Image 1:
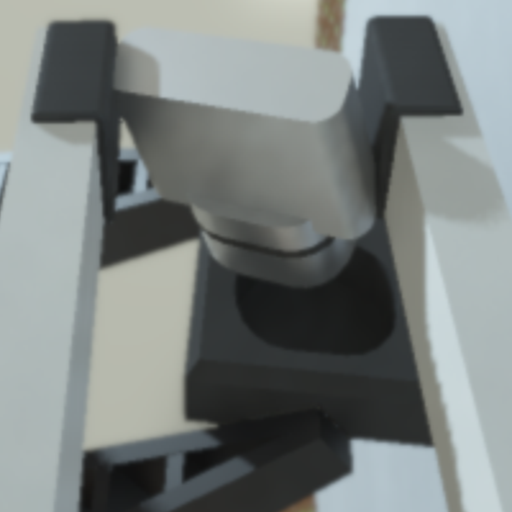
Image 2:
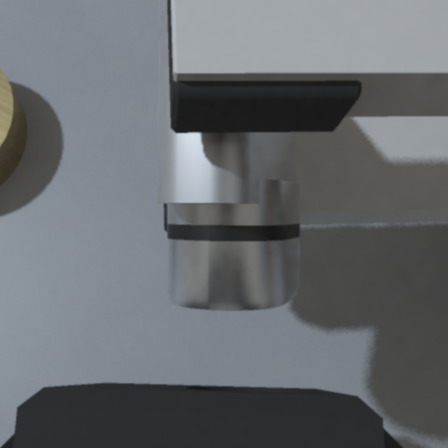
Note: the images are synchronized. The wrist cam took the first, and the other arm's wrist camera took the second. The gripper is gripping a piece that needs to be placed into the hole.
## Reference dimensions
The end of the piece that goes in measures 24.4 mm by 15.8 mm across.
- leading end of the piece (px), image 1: [280, 233]
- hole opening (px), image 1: [316, 293]
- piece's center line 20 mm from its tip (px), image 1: [252, 153]
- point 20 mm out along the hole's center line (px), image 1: [325, 222]
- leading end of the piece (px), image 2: [236, 297]
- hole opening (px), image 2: [250, 389]
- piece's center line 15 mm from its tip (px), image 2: [236, 188]
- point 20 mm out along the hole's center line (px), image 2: [251, 251]
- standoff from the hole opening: 12 mm
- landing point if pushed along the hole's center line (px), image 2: [235, 389]
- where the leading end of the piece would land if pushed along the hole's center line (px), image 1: [276, 275]
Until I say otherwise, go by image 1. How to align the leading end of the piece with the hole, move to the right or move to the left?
right
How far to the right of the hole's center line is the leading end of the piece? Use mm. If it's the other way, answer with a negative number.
-7
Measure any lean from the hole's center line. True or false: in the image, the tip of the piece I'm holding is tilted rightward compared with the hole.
True
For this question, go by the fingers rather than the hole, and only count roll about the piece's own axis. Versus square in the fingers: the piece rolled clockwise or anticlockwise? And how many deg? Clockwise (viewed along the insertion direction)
clockwise, 23°
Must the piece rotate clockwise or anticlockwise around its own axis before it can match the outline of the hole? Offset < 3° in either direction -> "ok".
anticlockwise
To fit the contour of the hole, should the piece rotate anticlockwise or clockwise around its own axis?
anticlockwise
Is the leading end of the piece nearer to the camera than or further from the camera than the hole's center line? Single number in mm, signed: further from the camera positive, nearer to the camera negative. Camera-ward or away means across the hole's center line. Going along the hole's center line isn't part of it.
2
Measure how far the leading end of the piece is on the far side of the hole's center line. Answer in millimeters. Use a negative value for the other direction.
2
